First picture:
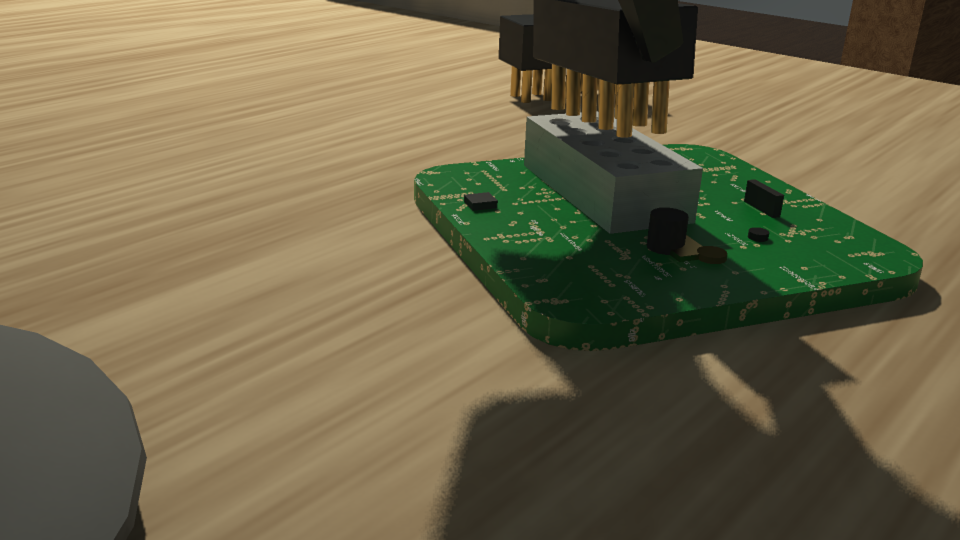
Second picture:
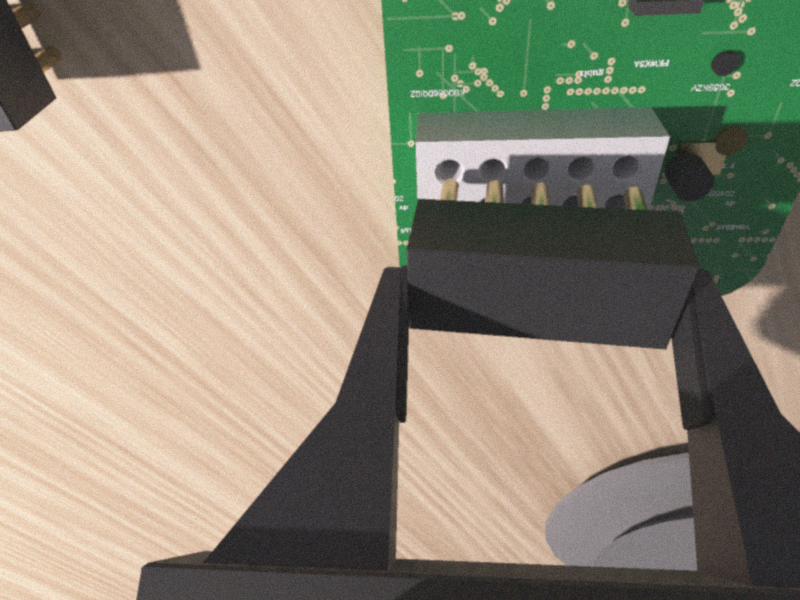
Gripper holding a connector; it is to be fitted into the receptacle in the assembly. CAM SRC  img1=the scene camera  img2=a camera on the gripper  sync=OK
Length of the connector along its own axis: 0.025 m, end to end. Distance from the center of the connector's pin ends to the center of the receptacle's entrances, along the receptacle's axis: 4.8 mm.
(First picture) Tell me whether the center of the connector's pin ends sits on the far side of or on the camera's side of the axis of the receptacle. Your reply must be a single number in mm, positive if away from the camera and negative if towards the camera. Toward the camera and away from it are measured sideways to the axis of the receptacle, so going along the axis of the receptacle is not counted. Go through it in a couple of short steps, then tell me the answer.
The first picture: leading end at (605, 119), receptacle at (608, 140)
The second picture: leading end at (537, 209), receptacle at (534, 189)
Let g be the gap along the axis, d the offset away from the first picture's camera, and s the offset to the right in the first picture
s ≈ -1.1 mm
In the first picture it looks 4.4 mm out along the axis: 0.96 g + 0.29 d = 4.4
In the second picture it looks 3.6 mm out along the axis: 0.53 g - 0.6 d - 0.59 s = 3.6
Solving: g = 4.8 mm, d = -0.7 mm
Final answer: -0.7
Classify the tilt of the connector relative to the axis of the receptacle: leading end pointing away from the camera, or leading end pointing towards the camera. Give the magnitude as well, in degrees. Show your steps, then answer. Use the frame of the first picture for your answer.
Leading end at (605, 119)
20 mm back along its center line: (608, 25)
If it were straight, that would be at (614, 26)
The difference has a component of 1.3 px away from the camera
At about 0.87 px/mm, that's 1.3 / 0.87 = 1.5 mm
Its tail end leans asin(1.5 / 20) = 4° that way, so its leading end points towards the camera
Final answer: towards, 4°
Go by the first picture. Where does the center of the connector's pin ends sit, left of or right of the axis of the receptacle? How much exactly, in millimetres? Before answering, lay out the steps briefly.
Leading end at (605, 119), receptacle at (608, 140)
Gap along the axis ≈ 4.8 mm
Pushed straight in, it lands at (603, 140)
Its miss has a component of 4.9 px left
Scale that way ≈ 4.55 px/mm
Offset = 4.9 / 4.55 = 1.1 mm
Final answer: left, 1.1 mm
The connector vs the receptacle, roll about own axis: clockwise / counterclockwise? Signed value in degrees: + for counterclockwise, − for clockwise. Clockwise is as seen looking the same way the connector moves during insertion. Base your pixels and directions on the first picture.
-1
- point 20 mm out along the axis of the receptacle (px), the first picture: (616, 49)
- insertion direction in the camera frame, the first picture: [-0.03, 0.90, 0.43]
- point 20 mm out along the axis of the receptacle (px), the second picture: (548, 253)
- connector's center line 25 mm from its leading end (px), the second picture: (540, 301)
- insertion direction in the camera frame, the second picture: [0.06, -0.67, 0.74]
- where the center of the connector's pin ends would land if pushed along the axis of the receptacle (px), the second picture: (534, 195)
